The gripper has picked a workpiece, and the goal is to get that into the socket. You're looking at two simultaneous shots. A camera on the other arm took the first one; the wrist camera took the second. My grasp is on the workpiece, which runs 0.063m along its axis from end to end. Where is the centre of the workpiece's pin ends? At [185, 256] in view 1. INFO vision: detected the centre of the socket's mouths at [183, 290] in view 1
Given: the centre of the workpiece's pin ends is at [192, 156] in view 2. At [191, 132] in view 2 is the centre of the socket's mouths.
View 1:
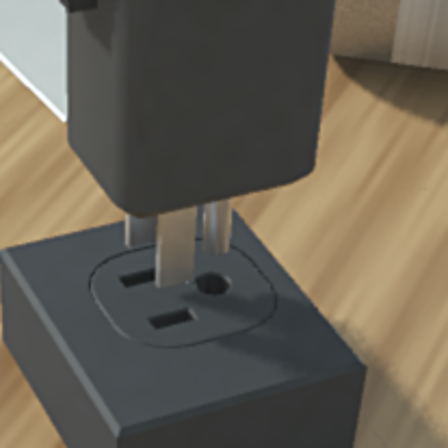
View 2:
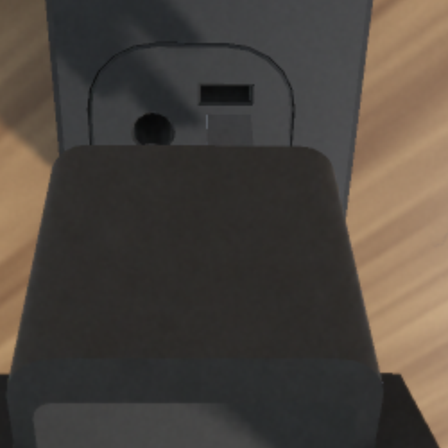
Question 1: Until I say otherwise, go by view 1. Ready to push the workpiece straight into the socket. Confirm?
Yes. It's lined up and straight, so guide it straight in.
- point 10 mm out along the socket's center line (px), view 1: [185, 244]
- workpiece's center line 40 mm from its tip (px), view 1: [196, 42]
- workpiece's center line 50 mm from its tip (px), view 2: [194, 392]
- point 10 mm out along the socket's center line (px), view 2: [191, 165]
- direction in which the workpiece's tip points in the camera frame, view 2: [-0.02, -0.63, 0.78]
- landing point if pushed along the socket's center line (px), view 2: [191, 131]
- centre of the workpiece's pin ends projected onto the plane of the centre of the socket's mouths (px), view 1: [183, 291]
